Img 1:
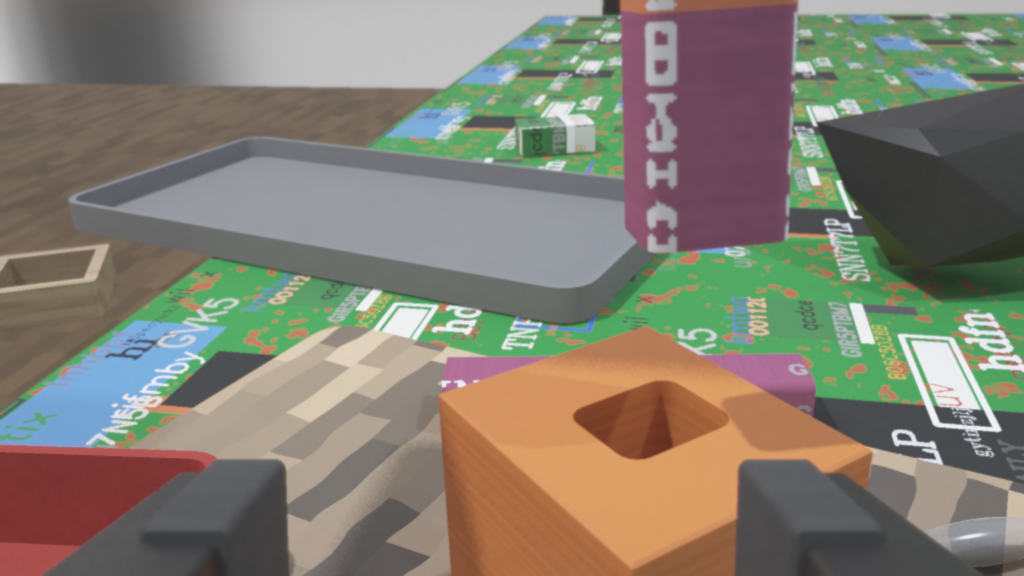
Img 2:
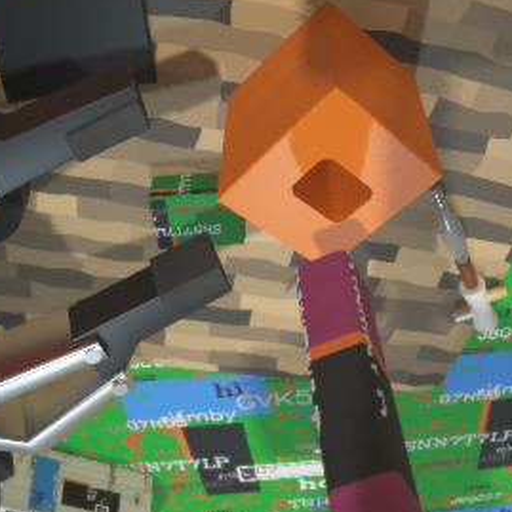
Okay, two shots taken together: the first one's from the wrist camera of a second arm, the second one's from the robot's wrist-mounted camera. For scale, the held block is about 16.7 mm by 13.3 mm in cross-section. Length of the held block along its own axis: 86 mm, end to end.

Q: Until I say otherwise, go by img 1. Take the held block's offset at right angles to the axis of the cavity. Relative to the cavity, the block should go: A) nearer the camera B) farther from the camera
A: B
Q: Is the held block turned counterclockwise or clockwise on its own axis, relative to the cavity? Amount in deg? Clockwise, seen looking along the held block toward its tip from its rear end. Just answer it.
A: Clockwise, 25 deg
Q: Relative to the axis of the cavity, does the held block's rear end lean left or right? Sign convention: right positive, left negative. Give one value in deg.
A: -3
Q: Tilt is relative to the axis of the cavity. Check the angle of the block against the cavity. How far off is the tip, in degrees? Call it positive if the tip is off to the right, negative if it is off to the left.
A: +3°
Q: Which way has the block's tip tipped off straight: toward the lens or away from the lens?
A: Toward the lens, by 4°.
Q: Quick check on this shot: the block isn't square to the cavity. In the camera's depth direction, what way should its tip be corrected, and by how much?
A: Away from the camera, 4°
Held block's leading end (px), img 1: x=703, y=232
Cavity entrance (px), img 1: x=650, y=417
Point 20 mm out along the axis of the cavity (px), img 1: x=655, y=277
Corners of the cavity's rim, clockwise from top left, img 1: x=563, y=413, x=665, y=376, x=739, y=420, x=632, y=465
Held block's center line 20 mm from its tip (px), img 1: x=705, y=57
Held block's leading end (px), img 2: x=332, y=282
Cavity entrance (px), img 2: x=332, y=191
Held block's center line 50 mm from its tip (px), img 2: x=367, y=463
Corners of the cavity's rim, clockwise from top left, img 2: x=286, y=190, x=326, y=154, x=377, y=193, x=337, y=226
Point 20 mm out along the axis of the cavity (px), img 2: x=337, y=244
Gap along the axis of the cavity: 26.8 mm
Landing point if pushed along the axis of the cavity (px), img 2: x=326, y=208
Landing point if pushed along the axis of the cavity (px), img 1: x=691, y=427
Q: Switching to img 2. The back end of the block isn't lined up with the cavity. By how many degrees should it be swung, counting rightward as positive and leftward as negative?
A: -4°
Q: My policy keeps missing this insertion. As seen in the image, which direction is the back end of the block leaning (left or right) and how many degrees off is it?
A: Right, 4 degrees
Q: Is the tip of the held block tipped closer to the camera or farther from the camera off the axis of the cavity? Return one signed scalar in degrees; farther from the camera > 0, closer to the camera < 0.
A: 3
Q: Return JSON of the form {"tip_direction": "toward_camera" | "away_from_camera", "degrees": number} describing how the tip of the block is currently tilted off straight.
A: {"tip_direction": "away_from_camera", "degrees": 3}
